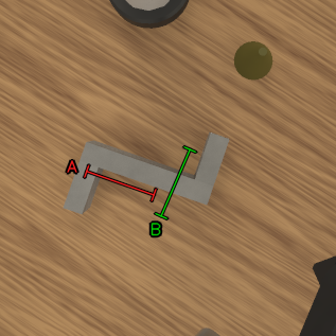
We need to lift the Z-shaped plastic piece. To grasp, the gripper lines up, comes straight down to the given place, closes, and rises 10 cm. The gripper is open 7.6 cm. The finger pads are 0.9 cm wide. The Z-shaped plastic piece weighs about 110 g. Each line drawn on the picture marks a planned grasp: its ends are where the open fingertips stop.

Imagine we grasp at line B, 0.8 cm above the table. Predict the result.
It's held firmly, and lifts cleanly.
